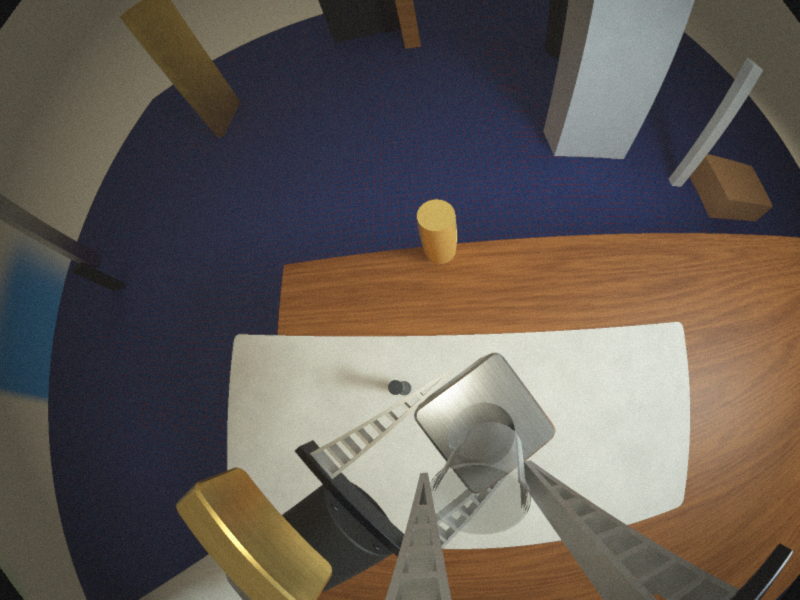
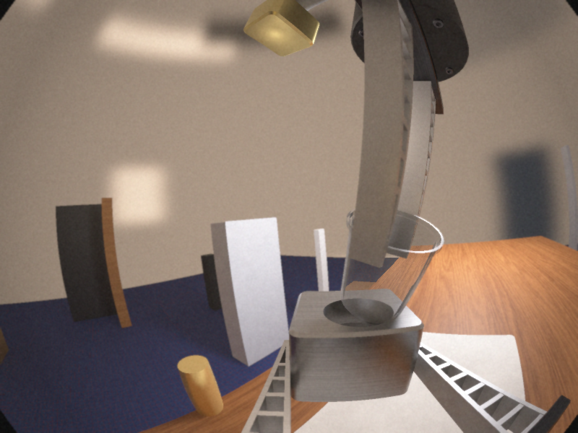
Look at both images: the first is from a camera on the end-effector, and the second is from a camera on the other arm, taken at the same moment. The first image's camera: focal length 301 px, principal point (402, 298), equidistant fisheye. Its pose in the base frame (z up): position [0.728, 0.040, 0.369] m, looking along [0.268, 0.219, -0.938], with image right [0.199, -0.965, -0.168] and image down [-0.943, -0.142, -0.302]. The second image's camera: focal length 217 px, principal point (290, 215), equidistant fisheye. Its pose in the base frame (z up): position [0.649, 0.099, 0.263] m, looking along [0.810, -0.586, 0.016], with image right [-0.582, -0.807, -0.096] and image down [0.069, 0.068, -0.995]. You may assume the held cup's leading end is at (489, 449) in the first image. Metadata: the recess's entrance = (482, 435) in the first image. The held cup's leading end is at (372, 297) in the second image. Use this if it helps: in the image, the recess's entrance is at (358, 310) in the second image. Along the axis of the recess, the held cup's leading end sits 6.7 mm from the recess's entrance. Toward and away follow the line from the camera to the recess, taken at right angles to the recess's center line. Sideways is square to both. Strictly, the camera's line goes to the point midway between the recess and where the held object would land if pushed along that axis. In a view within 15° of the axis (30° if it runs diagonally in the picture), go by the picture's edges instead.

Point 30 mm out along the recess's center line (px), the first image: (493, 449)
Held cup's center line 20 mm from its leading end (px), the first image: (484, 474)
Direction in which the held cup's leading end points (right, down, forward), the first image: [0.35, -0.10, 0.93]
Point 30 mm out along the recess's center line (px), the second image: (361, 248)
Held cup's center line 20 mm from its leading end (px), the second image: (385, 263)
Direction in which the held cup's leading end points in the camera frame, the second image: [-0.06, 0.92, 0.40]
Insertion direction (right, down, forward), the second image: [0.02, 1.00, -0.02]
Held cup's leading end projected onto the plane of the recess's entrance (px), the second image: (371, 310)
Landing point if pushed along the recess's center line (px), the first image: (487, 446)
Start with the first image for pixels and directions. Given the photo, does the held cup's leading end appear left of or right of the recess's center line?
Right
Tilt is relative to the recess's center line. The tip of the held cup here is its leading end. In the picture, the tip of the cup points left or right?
right
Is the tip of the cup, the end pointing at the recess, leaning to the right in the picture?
Yes
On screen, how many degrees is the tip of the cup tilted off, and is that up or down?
20°, up
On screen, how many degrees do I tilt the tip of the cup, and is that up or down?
20°, down
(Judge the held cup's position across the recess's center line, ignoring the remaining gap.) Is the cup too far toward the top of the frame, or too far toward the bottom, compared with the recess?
Too far toward the bottom
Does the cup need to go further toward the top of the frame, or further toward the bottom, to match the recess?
Further toward the top
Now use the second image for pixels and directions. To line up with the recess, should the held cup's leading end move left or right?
Left
